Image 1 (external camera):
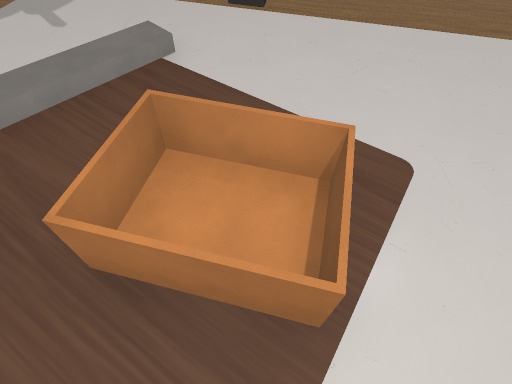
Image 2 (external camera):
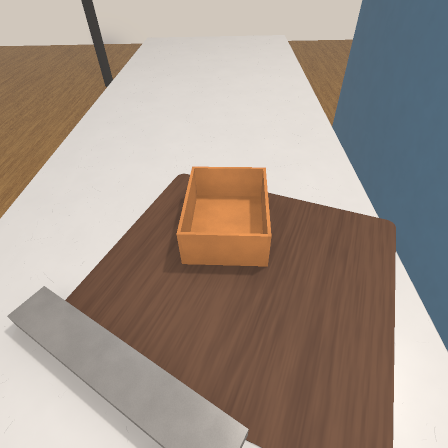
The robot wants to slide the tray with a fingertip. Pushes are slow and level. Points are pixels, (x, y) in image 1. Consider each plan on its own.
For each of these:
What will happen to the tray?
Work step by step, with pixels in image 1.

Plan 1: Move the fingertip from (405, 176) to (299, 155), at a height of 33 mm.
Center of mass: (225, 202)
Looking along the push, its line passes 41 mm right of the center of mass.
Pushing on the right turns it counterclockwise.
Answer: It slides, and turns counterclockwise by about 20° (seen from above).

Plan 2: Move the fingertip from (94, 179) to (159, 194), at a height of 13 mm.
Center of mass: (225, 202)
The line of the push goes through the center of mass.
That leaves almost no lever to turn it.
Answer: It slides along with almost no turn.

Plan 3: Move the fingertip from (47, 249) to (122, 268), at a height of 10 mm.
Center of mass: (225, 202)
Looking along the push, its line passes 54 mm right of the center of mass.
Pushing on the right turns it counterclockwise.
Answer: It slides, and turns counterclockwise by about 10° (seen from above).

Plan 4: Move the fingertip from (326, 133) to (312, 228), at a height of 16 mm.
Center of mass: (225, 202)
Looking along the push, its line passes 57 mm left of the center of mass.
Pushing on the left turns it clockwise.
Answer: It slides, and turns clockwise by about 30° (seen from above).

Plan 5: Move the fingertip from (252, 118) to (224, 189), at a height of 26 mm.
Center of mass: (225, 202)
Looking along the push, its line passes 2 mm right of the center of mass.
That leaves almost no lever to turn it.
Answer: It slides along with almost no turn.
